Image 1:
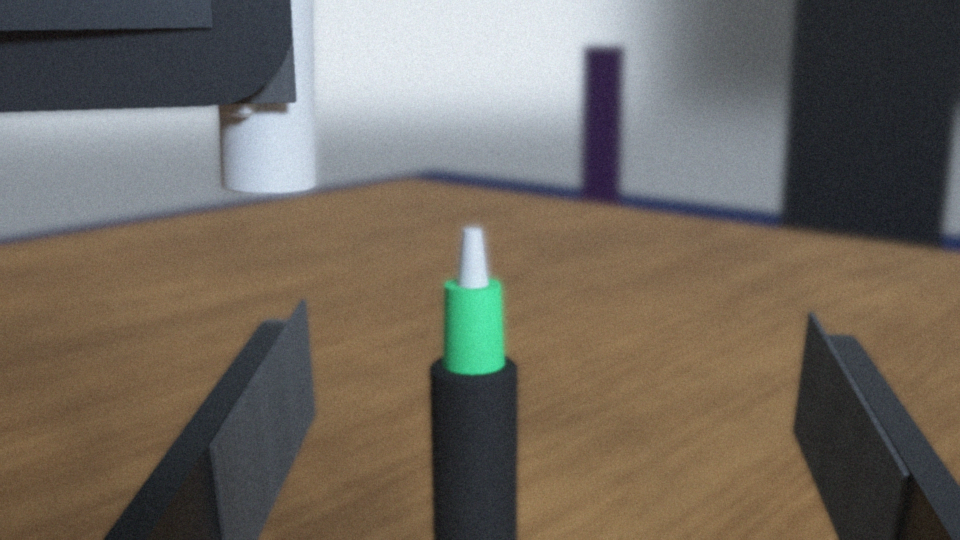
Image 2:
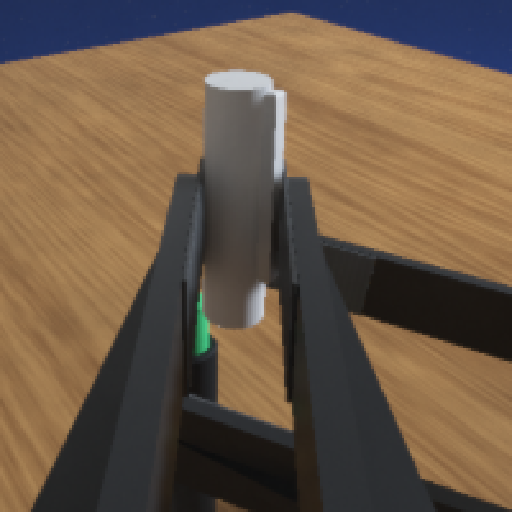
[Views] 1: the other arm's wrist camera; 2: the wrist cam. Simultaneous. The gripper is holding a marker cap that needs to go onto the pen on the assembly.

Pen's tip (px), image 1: (471, 229)
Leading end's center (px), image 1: (269, 187)
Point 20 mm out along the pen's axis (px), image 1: (470, 82)
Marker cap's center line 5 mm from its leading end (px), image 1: (268, 146)
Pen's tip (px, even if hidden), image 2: (189, 271)
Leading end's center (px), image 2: (233, 312)
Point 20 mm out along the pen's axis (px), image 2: (189, 191)
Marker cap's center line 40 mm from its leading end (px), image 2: (237, 109)
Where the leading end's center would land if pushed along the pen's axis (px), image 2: (232, 349)
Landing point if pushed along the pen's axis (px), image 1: (273, 254)

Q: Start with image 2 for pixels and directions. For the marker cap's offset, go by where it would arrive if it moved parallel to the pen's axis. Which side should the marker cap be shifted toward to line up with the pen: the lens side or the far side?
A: the far side

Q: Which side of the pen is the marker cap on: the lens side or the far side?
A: the lens side

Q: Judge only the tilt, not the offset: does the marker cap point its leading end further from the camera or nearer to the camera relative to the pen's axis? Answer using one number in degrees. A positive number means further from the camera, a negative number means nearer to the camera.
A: -2

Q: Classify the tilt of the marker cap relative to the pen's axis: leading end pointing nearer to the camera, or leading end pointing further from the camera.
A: Nearer

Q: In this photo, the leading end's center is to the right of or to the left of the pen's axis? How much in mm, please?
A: Right, 9 mm

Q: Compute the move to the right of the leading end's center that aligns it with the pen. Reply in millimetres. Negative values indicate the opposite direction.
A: -9

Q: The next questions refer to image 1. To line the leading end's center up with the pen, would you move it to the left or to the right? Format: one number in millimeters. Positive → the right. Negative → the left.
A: 26

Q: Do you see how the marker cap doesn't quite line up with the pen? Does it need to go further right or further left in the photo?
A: It needs to go further right.
